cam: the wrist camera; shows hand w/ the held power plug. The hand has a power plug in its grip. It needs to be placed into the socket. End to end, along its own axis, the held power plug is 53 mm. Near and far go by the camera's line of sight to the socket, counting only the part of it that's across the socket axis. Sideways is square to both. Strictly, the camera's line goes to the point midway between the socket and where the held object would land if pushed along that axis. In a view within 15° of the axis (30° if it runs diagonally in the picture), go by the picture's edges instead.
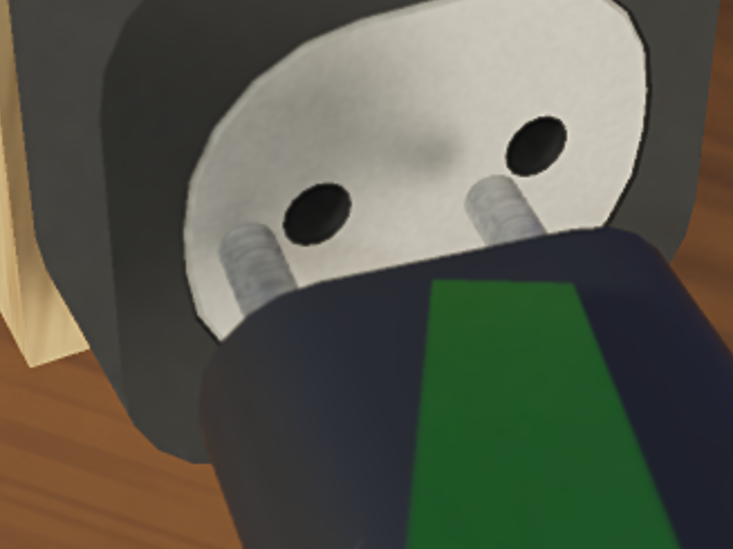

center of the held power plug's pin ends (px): (369, 218)
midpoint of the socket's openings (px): (429, 179)
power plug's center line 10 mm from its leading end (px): (414, 303)
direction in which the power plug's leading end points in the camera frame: [-0.34, -0.52, 0.79]
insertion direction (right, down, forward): [-0.47, -0.48, 0.74]
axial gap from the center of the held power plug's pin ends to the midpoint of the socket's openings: 2.7 mm
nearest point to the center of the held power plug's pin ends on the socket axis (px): (446, 199)
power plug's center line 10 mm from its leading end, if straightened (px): (433, 297)
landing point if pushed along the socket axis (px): (352, 197)
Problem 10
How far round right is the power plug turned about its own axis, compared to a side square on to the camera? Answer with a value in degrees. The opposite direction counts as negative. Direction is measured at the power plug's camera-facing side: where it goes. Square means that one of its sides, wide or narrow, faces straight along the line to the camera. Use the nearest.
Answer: 23
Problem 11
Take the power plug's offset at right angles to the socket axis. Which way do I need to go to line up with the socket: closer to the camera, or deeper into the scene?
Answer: Deeper into the scene.
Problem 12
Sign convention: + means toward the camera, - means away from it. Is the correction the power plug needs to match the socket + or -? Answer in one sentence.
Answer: The correction is -.
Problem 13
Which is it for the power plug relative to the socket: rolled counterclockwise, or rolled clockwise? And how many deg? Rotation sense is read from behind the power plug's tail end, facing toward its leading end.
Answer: 1° clockwise
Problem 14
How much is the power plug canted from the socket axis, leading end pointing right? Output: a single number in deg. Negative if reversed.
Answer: 7
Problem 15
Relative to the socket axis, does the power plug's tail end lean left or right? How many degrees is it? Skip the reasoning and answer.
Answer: 7° left
